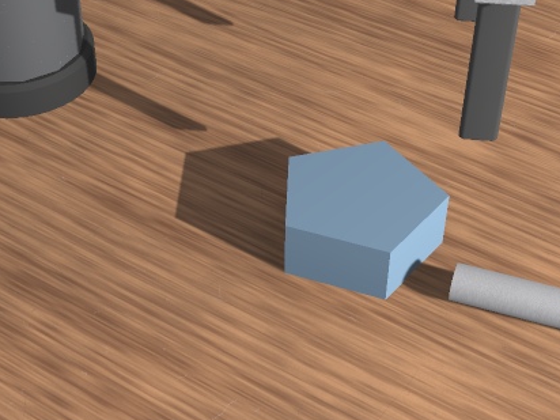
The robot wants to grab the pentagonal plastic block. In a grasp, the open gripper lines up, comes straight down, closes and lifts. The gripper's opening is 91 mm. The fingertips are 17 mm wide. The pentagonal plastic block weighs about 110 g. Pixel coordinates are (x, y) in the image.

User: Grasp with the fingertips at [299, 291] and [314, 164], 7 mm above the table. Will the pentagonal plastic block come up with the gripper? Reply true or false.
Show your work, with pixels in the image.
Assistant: Way in: clear.
The fingers overlap it by 23 mm from their tips.
Width at the pads: 59 mm
Once gripped, the pads press on it about 20° from head-on.
Weight: about 110 g
Center of mass: [357, 216], 24 mm horizontally from the middle of where it's gripped
The pads can hold that.
Answer: true
